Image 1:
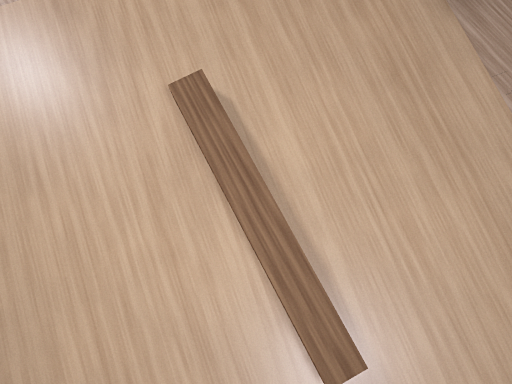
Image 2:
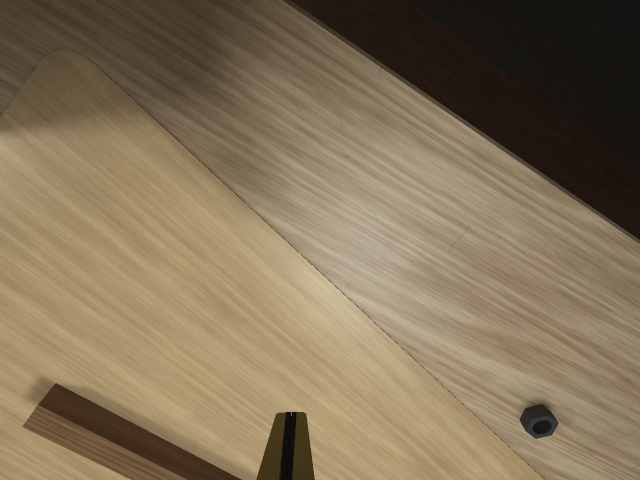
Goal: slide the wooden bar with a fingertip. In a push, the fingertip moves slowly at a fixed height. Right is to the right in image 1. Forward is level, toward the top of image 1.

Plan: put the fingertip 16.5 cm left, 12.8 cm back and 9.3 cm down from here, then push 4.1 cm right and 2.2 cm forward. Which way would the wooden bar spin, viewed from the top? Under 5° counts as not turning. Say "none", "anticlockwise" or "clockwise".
anticlockwise
